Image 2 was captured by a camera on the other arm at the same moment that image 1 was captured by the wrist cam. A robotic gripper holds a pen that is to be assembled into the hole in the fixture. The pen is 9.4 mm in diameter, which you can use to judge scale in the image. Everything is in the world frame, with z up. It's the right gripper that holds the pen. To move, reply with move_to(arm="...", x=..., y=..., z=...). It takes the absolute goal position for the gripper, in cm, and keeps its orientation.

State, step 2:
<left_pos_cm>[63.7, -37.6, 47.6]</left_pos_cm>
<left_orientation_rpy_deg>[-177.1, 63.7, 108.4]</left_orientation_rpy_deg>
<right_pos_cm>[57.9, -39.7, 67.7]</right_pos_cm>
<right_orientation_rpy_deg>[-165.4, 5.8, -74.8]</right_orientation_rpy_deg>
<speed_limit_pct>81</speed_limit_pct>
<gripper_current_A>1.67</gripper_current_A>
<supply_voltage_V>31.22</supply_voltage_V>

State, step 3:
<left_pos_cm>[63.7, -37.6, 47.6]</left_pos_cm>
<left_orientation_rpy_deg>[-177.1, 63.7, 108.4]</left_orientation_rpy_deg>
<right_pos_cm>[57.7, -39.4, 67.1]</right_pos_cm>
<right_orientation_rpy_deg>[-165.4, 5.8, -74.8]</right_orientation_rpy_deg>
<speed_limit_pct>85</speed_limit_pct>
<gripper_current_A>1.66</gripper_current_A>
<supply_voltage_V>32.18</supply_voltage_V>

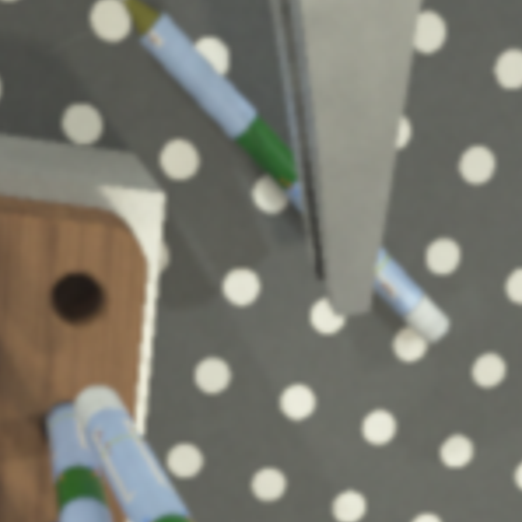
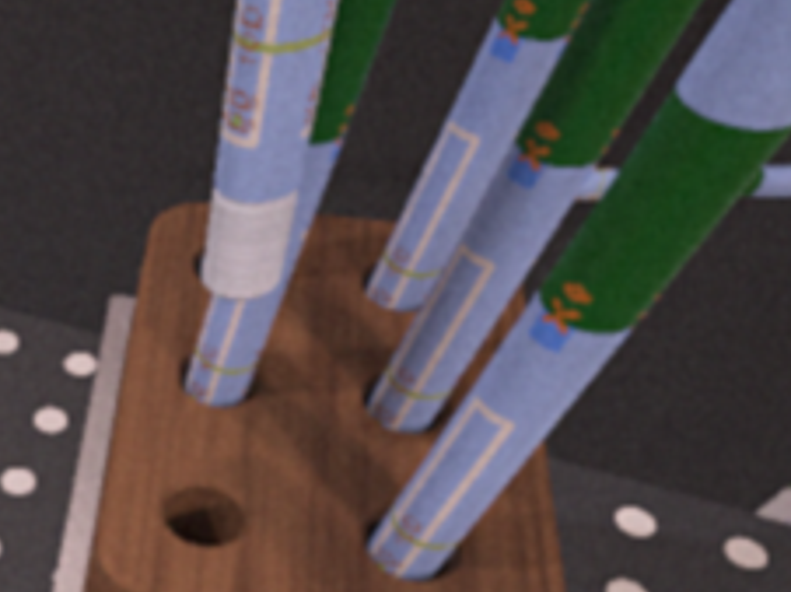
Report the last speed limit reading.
85%
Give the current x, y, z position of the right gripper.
[57.7, -39.4, 67.1]
